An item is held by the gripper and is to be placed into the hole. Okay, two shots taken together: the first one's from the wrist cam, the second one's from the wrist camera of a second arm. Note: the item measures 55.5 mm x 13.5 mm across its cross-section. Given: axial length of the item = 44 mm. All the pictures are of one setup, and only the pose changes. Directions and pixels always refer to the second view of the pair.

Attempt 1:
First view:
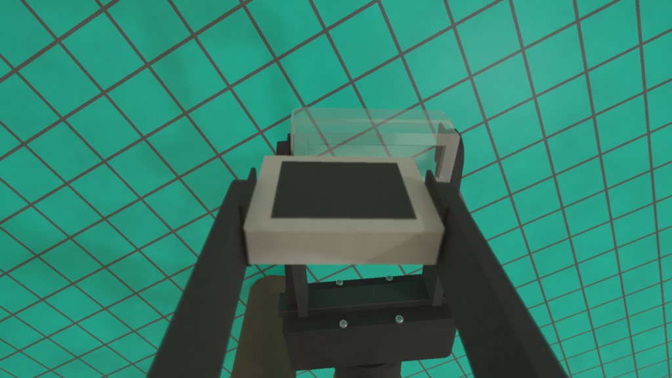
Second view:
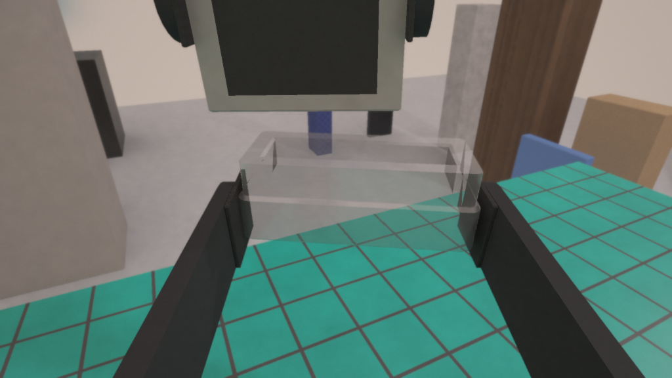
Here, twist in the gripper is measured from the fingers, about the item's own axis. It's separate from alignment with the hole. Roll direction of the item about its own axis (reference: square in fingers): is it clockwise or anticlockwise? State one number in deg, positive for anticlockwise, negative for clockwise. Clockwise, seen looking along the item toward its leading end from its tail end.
0
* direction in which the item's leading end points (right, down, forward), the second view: [0.03, 0.87, 0.50]
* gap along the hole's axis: 13 mm

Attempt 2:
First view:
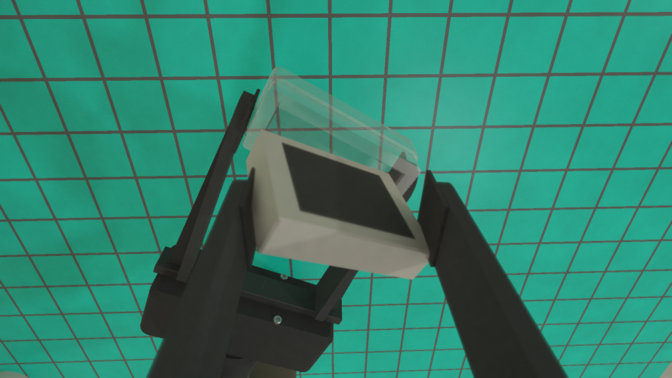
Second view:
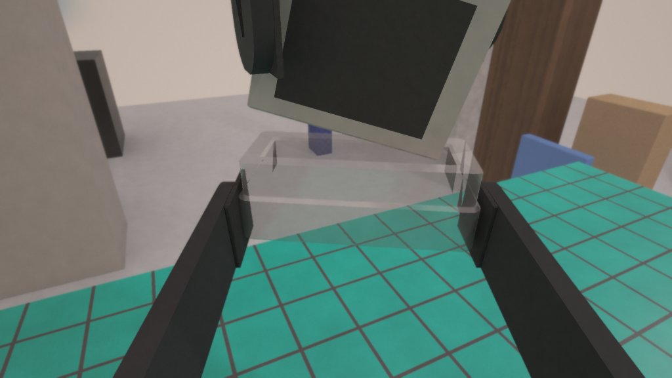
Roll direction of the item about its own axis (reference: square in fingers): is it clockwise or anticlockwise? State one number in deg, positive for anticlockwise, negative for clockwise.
-28
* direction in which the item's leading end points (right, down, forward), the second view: [-0.26, 0.83, 0.49]
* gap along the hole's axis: 8 mm

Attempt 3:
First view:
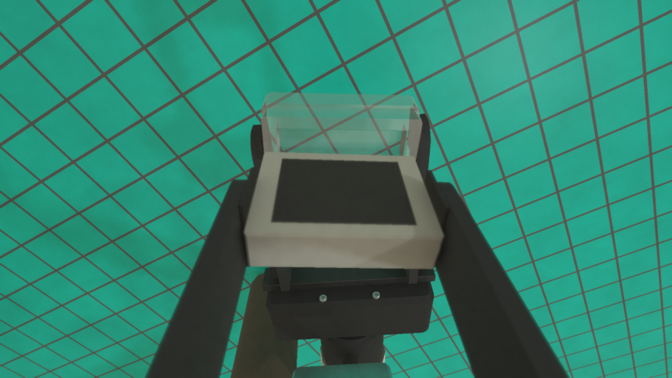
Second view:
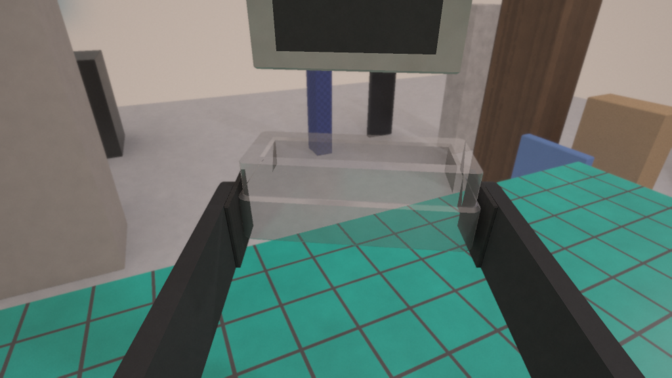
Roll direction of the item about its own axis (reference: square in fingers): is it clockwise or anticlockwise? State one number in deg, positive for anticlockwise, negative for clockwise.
-1
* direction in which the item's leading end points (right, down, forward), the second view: [0.00, 0.86, 0.52]
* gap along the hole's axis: 24 mm

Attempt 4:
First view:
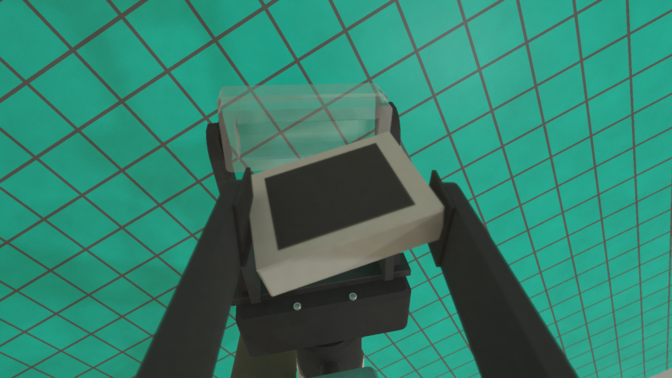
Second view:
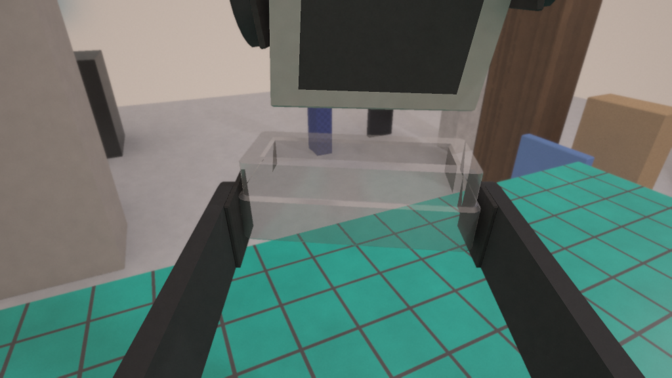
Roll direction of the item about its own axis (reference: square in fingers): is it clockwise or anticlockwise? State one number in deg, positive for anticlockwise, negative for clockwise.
13
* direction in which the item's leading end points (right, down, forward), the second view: [-0.09, 0.81, 0.58]
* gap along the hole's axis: 17 mm
